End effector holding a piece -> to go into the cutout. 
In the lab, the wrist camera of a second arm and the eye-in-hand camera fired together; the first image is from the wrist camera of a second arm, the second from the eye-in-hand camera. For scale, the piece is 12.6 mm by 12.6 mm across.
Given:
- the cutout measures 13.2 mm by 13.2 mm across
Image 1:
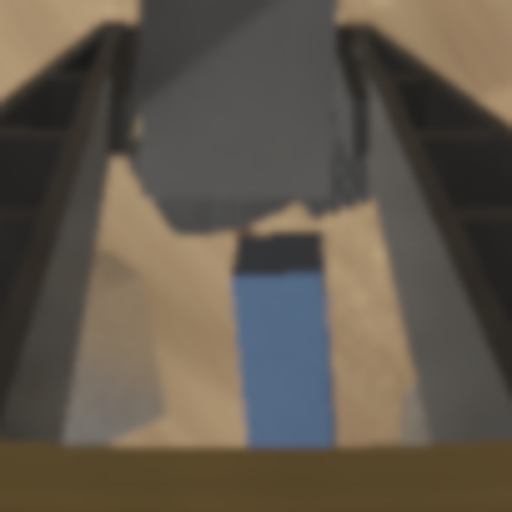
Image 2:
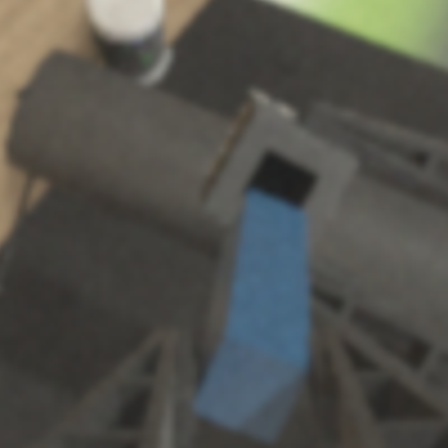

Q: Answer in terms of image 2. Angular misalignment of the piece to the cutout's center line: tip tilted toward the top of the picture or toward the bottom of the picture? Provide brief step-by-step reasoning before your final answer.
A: Tip at [264, 228]
50 mm back along its center line: [256, 317]
If it were straight, that would be at [271, 294]
The difference has a component of 22.9 px toward the bottom of the picture
At about 5.93 px/mm, that's 22.9 / 5.93 = 3.9 mm
Its tail end leans asin(3.9 / 50) = 4° that way, so its tip points toward the top of the picture
=> up
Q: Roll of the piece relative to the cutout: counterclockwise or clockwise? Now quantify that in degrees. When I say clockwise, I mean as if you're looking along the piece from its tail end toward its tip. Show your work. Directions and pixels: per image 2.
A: Across its tip, its midline runs from [235, 216] to [293, 240]
Matched to the cutout, that would run from [237, 214] to [292, 243]
So it's rolled about 5° counterclockwise
=> counterclockwise, 5 degrees
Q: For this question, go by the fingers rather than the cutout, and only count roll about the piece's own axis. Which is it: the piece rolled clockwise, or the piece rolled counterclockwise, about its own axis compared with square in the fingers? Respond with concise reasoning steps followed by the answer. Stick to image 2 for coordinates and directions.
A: Across its tip, its midline runs from [235, 216] to [293, 240]
Square in the fingers, that would run from [233, 229] to [296, 228]
So it's rolled about 25° clockwise
=> clockwise
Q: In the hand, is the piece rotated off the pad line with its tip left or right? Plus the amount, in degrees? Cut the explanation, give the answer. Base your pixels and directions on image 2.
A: right, 3 degrees
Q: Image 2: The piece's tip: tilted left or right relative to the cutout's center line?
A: right
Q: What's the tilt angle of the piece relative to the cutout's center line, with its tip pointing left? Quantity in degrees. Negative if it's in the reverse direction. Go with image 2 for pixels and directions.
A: -3
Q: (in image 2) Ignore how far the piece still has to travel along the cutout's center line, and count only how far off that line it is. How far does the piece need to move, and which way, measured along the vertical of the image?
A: 5.5 mm toward the top
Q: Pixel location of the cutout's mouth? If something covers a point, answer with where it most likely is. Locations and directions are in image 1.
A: [234, 159]
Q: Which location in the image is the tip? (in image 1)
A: [278, 252]
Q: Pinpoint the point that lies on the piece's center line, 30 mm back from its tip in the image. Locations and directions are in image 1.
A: [291, 416]
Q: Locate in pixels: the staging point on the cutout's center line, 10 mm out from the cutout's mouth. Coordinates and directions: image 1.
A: [233, 222]
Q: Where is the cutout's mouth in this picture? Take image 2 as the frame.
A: [279, 188]
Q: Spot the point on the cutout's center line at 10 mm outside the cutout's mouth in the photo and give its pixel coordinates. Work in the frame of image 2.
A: [280, 197]
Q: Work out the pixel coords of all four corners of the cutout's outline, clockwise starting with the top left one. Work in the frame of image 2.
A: [266, 146], [321, 175], [291, 229], [236, 200]
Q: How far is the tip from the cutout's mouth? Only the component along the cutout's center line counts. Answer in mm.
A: 15.3 mm
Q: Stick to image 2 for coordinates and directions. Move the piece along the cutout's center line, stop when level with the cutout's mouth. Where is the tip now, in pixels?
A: [263, 213]
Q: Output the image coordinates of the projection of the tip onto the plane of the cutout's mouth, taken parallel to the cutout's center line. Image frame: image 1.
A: [280, 158]
